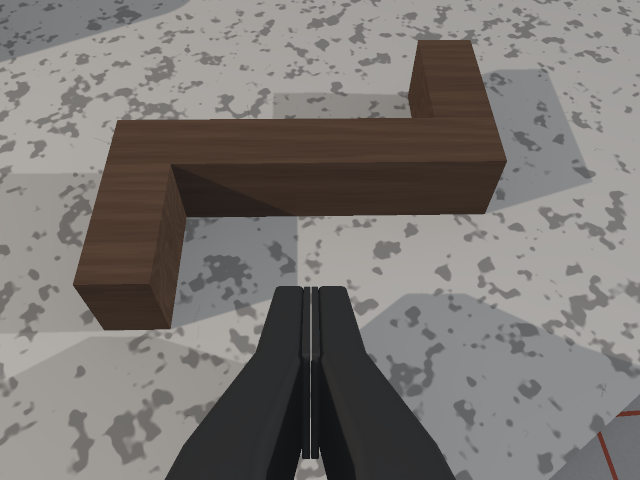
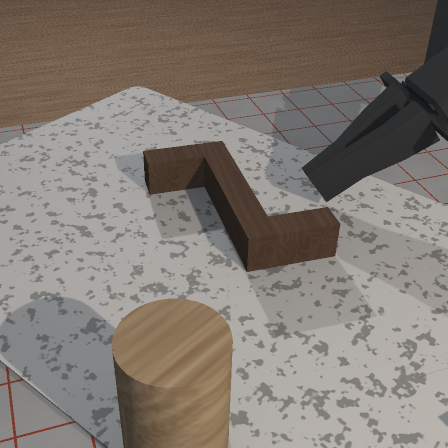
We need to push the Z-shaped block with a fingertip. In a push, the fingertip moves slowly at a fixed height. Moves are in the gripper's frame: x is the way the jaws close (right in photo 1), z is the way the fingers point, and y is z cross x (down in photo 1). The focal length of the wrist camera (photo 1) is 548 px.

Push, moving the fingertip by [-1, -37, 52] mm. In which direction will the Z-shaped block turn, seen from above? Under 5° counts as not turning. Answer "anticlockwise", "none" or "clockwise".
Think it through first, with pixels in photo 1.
The push goes from [310, 330] to [308, 142].
In photo 1, it goes mostly up.
The center of mass is at [307, 168]. Projected to the push's height, it's at [307, 163].
The push's line passes through the center of mass.
Pushing up, through the center of mass, slides it with almost no turn.
Answer: none
